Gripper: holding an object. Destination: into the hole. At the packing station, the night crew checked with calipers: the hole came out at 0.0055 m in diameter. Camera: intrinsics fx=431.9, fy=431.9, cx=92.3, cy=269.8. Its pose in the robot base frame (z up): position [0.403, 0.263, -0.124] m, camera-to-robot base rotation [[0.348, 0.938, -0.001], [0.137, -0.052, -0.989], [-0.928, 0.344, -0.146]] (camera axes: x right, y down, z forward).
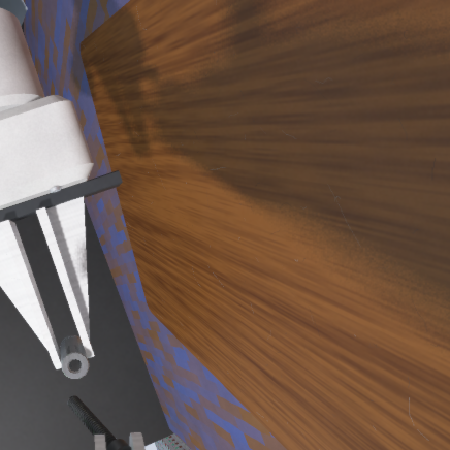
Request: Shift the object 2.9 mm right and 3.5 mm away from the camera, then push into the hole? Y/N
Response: No. That move goes the wrong way. Tilt the object's tail end 20 degrees left and 7 degrees toward the camera, pivoting on its leading end. Shift the object 2.9 mm right and 3.5 mm toward the camera. Then push it straight in.
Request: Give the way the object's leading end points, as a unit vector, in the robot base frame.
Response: [-0.33, -0.92, 0.22]
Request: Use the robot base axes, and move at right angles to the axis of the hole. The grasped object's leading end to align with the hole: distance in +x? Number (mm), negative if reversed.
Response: -2.8
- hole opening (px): (75, 365)
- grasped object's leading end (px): (72, 401)
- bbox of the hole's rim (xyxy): [69, 359, 81, 371]
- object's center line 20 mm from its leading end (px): (96, 428)
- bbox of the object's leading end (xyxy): [67, 395, 78, 407]
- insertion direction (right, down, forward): [-0.09, -0.13, 0.99]
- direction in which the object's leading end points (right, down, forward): [-0.44, -0.19, 0.88]
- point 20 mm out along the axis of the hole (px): (78, 383)
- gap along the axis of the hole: 27.9 mm
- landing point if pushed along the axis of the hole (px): (69, 374)
